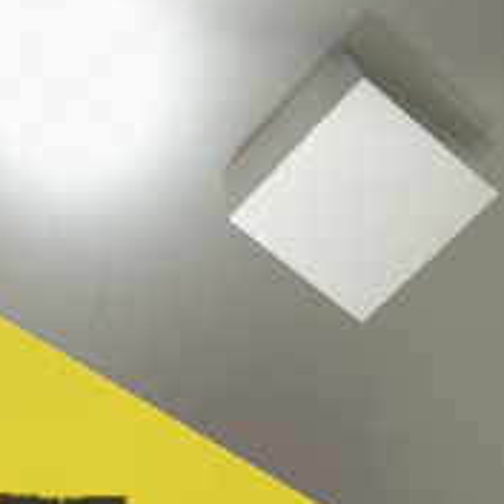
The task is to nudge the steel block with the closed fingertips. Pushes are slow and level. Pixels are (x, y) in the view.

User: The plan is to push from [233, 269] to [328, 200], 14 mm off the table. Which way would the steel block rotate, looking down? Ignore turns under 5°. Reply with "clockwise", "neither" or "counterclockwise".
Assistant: neither
